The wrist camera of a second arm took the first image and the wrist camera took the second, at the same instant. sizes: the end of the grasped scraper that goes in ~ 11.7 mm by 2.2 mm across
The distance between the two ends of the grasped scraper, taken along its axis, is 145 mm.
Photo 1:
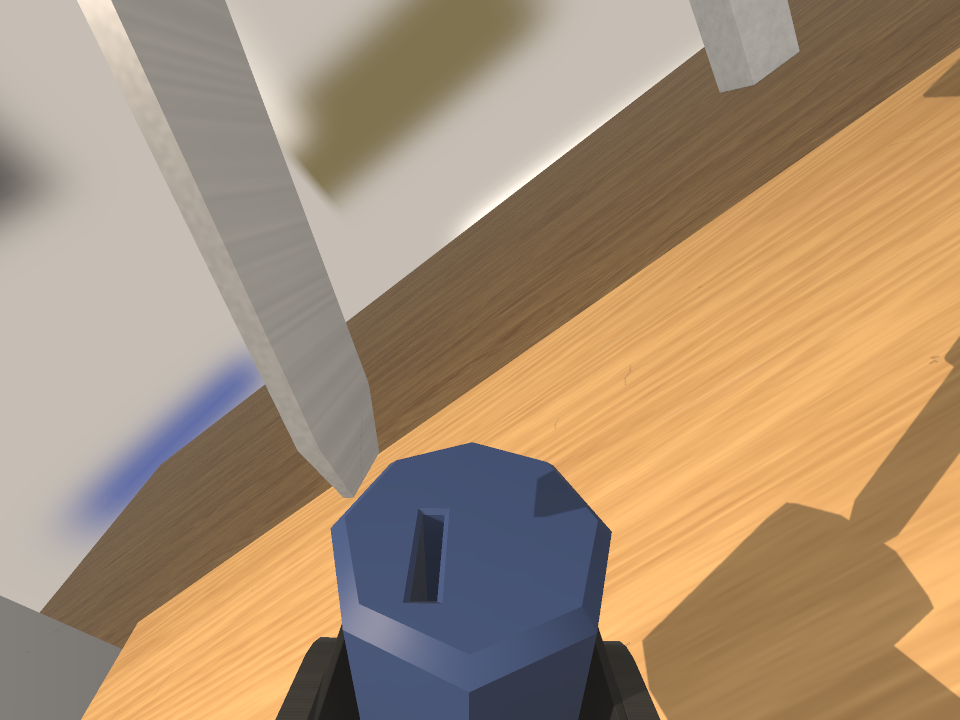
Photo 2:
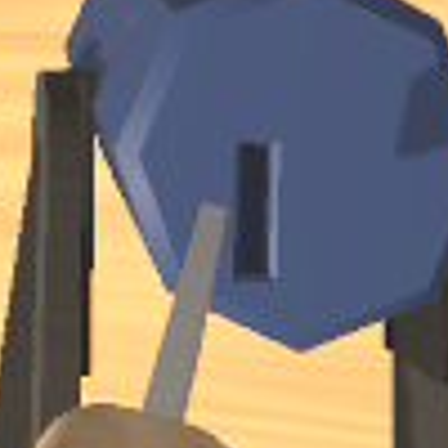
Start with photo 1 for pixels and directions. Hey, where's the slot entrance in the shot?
(428, 549)
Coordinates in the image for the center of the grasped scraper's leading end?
(362, 473)
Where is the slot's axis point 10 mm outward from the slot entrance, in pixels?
(425, 487)
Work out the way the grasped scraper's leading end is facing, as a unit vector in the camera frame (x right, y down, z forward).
[0.22, 0.89, 0.40]
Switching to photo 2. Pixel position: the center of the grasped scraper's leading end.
(208, 248)
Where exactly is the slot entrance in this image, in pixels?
(256, 210)
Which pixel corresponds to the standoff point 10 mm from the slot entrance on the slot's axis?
(277, 239)
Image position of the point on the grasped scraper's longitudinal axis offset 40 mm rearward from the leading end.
(170, 394)
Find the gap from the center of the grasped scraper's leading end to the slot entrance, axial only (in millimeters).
12.2 mm
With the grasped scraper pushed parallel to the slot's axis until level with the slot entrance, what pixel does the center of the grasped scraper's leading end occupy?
(187, 212)
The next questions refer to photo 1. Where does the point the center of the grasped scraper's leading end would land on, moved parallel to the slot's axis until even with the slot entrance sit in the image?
(372, 551)
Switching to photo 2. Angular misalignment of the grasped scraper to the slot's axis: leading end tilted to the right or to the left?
right
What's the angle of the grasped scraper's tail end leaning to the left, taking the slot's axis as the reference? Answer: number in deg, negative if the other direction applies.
13.5
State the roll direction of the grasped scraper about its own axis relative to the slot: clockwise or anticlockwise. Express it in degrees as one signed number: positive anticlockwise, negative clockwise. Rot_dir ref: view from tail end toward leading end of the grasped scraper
-9.2
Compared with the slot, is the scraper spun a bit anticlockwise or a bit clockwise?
clockwise
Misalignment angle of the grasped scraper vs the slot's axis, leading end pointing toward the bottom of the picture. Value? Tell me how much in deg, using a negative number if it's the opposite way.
1.3
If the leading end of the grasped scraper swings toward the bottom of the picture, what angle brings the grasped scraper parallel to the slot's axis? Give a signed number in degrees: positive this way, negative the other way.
-1.3
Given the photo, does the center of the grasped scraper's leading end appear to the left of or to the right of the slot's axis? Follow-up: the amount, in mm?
left, 6.9 mm
